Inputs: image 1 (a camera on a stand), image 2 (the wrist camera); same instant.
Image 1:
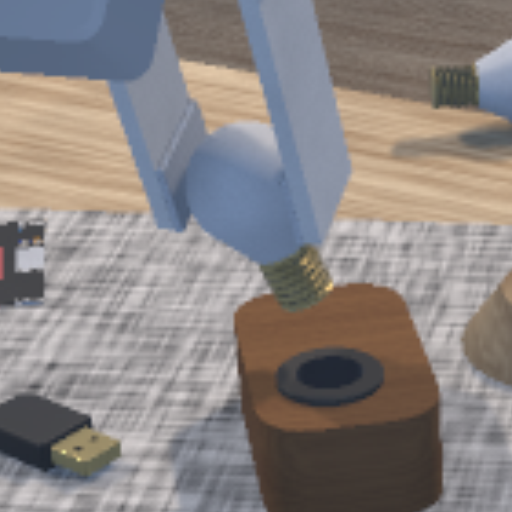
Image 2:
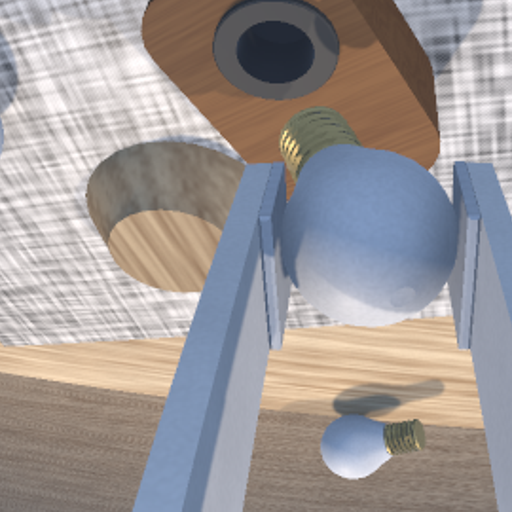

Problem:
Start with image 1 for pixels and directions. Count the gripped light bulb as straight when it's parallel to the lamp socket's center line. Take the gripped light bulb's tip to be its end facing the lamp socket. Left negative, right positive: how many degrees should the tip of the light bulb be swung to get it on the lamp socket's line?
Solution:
-22°

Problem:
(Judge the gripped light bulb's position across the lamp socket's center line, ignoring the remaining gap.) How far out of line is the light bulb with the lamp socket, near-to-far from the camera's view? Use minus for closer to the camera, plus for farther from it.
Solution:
+11 mm

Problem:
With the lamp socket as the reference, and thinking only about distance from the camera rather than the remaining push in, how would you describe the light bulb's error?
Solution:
Further from the camera than the target

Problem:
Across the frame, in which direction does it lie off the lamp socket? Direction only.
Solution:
left

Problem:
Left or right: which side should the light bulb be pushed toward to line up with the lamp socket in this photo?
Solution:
right

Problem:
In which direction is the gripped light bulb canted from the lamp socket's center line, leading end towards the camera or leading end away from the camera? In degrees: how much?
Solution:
1 deg away

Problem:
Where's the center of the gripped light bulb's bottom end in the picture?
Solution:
(307, 294)

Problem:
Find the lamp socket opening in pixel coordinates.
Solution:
(329, 372)

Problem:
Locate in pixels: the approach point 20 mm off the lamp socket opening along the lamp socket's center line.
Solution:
(324, 294)

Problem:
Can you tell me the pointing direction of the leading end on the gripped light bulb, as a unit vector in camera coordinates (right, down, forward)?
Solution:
[0.43, 0.76, 0.49]

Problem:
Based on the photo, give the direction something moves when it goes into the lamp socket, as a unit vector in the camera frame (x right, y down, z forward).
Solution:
[0.06, 0.85, 0.52]

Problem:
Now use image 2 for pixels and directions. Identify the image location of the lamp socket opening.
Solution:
(275, 53)

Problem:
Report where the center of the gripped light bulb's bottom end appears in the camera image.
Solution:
(313, 136)

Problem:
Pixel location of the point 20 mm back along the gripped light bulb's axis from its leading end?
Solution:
(347, 197)

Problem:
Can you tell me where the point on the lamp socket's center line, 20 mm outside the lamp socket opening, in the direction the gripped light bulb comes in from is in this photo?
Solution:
(265, 120)

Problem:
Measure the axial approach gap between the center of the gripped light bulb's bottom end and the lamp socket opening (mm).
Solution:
15

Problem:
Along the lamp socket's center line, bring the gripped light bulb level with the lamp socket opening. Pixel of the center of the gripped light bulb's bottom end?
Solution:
(316, 87)

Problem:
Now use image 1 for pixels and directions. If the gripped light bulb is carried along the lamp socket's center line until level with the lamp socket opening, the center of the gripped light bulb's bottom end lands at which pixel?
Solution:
(311, 350)

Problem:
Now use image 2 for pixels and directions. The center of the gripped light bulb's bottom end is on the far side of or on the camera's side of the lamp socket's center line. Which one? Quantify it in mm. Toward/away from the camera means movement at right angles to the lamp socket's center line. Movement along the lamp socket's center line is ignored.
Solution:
8 mm to the far side
